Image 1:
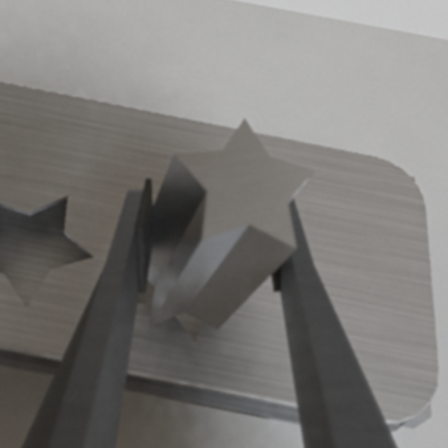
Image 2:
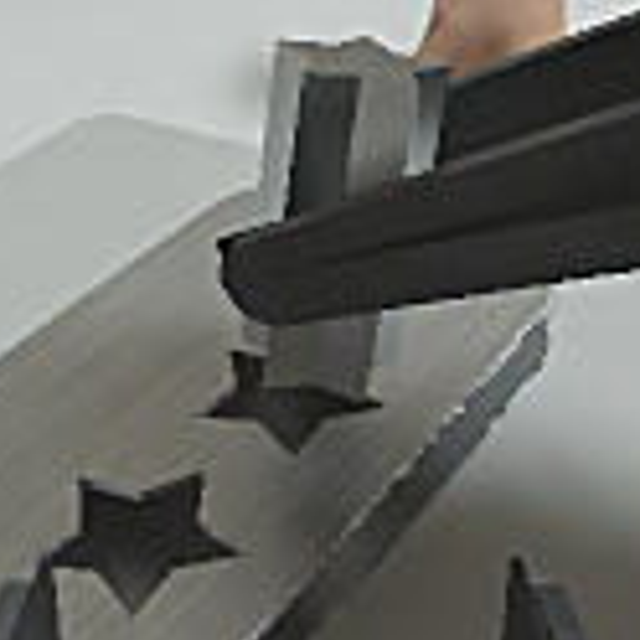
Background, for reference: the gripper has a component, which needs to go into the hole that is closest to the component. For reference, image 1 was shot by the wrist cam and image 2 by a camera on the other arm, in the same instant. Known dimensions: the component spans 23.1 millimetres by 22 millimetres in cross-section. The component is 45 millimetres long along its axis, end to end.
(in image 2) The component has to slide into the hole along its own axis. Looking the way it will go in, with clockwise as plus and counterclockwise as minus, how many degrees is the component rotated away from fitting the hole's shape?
-28°
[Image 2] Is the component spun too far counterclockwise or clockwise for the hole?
Counterclockwise
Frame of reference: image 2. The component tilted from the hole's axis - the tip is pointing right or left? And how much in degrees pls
left, 8°
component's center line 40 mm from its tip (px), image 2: (357, 98)
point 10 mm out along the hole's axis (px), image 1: (190, 254)
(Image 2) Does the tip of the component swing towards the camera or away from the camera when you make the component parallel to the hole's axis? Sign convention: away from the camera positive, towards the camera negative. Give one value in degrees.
4
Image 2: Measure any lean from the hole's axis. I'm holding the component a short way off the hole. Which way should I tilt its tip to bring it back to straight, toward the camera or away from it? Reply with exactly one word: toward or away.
away
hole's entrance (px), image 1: (185, 275)
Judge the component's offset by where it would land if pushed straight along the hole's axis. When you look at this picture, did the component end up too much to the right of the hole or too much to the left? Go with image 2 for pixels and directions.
right
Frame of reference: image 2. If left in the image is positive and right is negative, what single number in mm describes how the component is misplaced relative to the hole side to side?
-4.2 mm
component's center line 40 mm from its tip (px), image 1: (237, 198)
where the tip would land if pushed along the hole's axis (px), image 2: (317, 403)
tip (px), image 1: (184, 280)
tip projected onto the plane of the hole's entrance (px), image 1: (181, 296)
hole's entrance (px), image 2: (289, 392)
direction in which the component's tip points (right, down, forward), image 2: [-0.12, 0.82, 0.57]
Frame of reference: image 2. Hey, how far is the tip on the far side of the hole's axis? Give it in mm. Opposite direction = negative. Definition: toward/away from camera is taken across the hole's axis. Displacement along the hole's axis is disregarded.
-2.8
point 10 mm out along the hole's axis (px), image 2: (287, 337)
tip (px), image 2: (317, 360)
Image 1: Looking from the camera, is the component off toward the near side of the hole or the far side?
Near side
